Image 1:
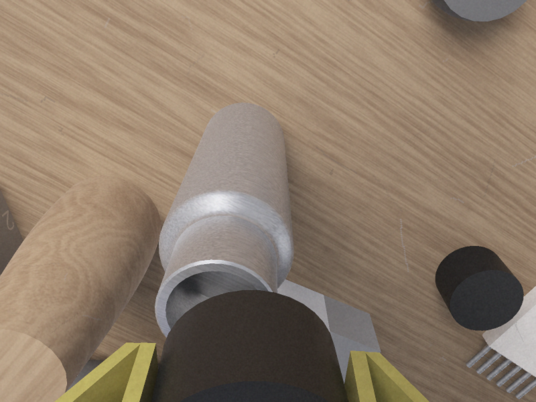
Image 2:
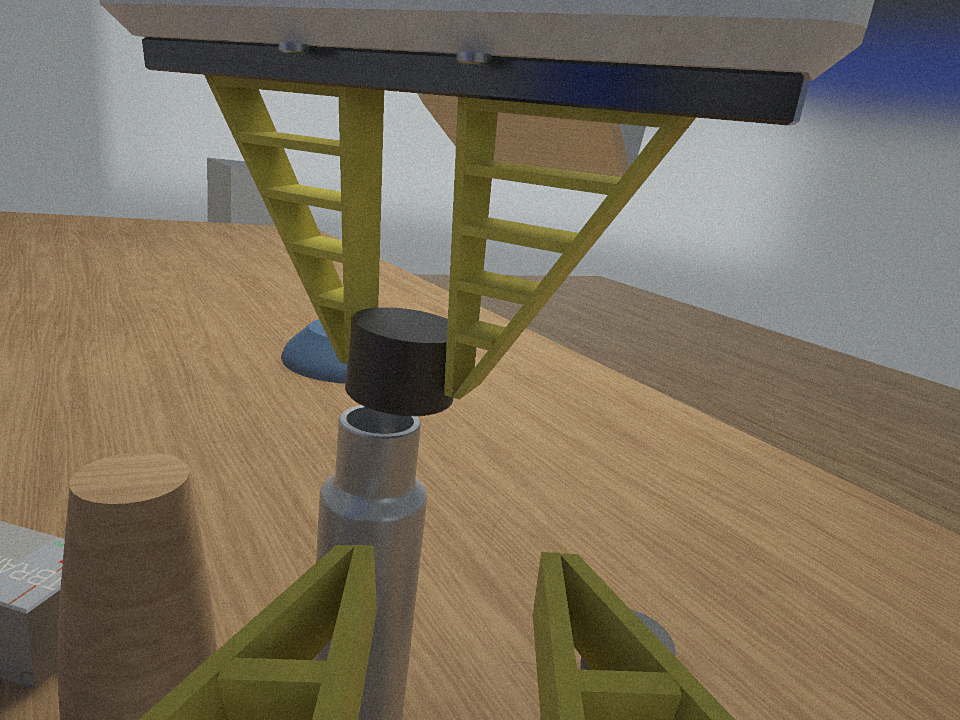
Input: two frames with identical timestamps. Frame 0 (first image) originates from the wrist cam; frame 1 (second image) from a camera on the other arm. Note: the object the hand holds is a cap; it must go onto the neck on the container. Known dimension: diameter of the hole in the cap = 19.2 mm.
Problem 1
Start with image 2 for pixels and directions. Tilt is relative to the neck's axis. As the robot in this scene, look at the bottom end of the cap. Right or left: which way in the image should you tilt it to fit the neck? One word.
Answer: right

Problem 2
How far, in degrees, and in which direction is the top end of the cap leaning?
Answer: 3° to the right

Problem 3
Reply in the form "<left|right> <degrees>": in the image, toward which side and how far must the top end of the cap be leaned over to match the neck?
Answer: left 3

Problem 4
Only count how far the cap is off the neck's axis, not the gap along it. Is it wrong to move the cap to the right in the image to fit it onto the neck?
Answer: Yes

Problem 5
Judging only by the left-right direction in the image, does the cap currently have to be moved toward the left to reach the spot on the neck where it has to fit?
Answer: Yes

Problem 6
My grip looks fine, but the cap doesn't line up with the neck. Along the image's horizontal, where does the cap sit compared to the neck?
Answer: To the right of it.

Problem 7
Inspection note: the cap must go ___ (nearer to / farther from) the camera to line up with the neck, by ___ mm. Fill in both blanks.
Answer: Farther from, 4 mm
